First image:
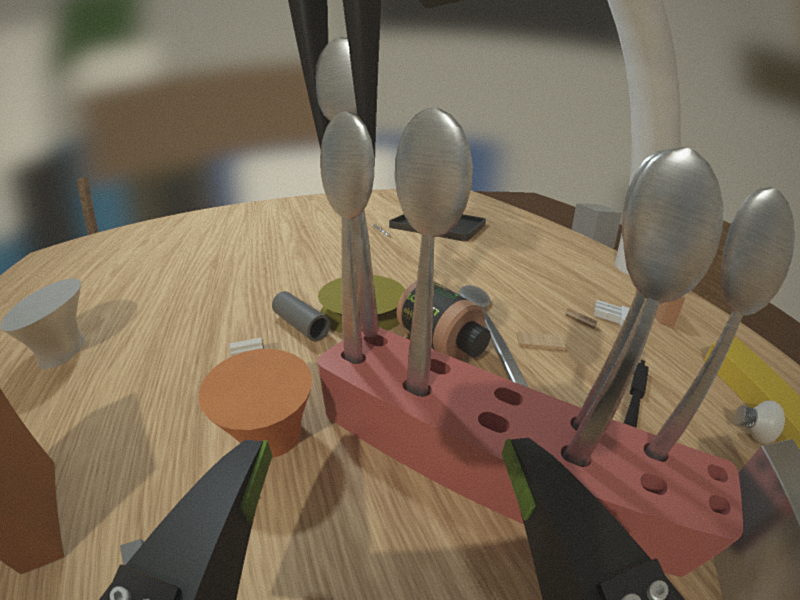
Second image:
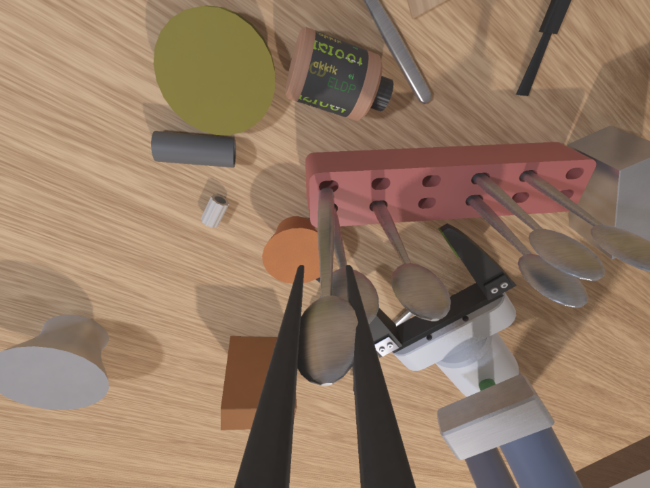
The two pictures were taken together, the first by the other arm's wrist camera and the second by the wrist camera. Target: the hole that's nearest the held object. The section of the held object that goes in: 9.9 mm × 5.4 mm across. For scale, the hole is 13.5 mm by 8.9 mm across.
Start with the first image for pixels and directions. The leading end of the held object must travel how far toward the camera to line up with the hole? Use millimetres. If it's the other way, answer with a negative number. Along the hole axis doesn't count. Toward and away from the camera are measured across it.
0
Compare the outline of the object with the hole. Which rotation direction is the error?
Counterclockwise
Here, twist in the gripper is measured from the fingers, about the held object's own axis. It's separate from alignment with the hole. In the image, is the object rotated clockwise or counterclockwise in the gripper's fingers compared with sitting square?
counterclockwise
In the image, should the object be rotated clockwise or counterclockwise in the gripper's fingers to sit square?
clockwise
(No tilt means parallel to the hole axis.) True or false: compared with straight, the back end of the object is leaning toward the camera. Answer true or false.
false
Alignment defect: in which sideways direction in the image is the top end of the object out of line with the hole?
Left
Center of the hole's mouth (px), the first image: (375, 339)
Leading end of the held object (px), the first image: (370, 335)
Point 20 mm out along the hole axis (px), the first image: (375, 305)
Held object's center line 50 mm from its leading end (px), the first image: (358, 240)
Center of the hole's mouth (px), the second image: (328, 186)
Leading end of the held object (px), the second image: (325, 189)
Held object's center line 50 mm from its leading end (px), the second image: (326, 231)
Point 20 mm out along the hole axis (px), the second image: (332, 200)
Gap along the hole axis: 2 mm
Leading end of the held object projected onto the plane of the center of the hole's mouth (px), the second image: (325, 188)
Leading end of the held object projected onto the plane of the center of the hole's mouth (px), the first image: (370, 339)
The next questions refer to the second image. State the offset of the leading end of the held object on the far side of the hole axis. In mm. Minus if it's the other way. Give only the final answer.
1
